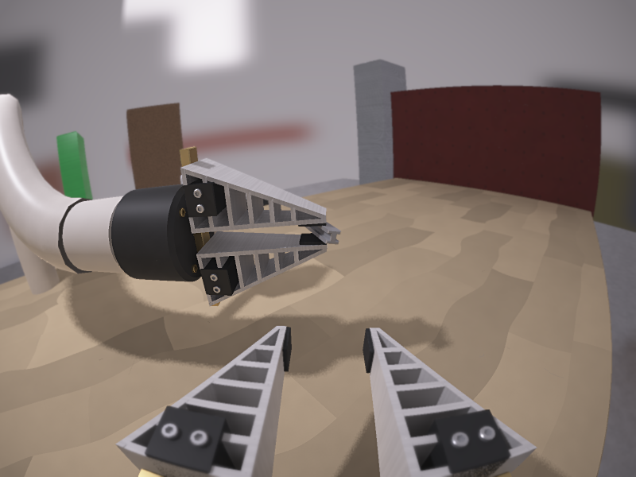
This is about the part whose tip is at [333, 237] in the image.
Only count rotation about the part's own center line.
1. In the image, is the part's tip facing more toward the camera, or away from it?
Toward
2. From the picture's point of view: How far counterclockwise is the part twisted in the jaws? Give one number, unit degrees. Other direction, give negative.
-15
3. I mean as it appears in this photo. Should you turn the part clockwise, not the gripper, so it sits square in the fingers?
No
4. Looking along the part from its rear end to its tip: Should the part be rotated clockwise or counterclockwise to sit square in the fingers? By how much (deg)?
Clockwise, 15°
